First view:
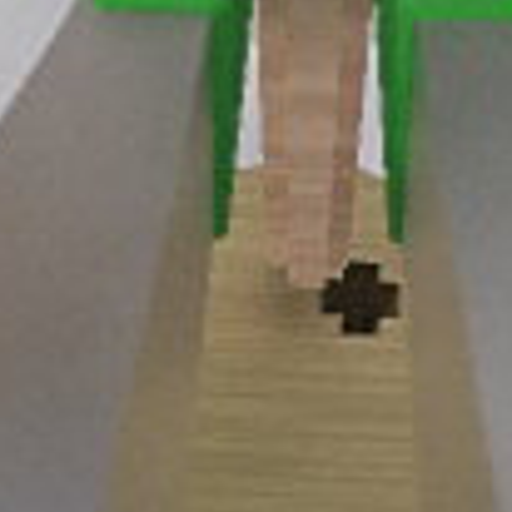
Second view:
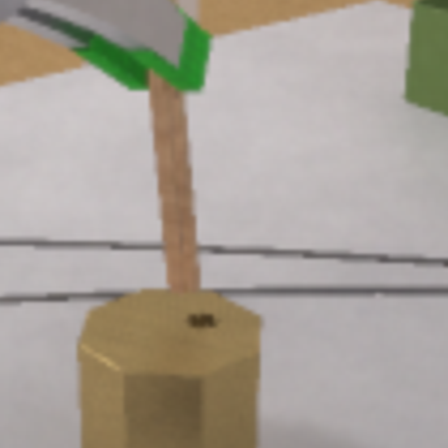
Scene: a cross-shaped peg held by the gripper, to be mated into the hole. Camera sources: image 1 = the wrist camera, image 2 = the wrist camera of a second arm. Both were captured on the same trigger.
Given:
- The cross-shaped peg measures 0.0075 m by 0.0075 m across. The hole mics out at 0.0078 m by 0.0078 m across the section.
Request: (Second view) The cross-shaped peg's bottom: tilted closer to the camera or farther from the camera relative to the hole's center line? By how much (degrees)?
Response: closer, 2°
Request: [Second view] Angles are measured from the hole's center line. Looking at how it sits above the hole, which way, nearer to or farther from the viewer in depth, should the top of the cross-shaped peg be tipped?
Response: Toward the viewer
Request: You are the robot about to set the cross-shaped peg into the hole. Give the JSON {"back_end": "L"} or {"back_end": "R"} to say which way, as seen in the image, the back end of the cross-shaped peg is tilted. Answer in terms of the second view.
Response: {"back_end": "L"}
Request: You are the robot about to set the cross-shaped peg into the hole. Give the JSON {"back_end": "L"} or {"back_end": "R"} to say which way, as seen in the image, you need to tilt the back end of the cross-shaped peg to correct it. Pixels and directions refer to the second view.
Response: {"back_end": "R"}
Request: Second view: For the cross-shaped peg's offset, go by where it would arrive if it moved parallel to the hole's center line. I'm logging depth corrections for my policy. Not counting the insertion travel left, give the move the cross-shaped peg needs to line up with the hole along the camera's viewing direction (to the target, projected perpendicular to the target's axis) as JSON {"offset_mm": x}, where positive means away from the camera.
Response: {"offset_mm": -5}
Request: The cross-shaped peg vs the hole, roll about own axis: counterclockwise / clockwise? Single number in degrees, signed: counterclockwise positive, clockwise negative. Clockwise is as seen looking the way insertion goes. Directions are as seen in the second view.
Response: 0
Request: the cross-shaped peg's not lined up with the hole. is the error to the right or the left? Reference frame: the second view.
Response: to the left
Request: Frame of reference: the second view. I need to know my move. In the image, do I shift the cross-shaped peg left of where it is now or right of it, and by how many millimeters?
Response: Right of it, 4 mm
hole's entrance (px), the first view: [361, 298]
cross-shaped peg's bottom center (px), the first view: [307, 250]
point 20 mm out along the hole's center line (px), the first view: [392, 226]
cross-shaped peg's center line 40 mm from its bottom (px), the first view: [312, 52]
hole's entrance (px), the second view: [202, 321]
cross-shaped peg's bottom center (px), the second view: [184, 287]
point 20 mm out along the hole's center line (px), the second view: [202, 245]
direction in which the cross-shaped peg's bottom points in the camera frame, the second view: [0.11, 0.88, 0.45]
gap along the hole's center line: 7 mm
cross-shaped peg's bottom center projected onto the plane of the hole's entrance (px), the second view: [184, 312]
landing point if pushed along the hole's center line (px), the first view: [300, 273]
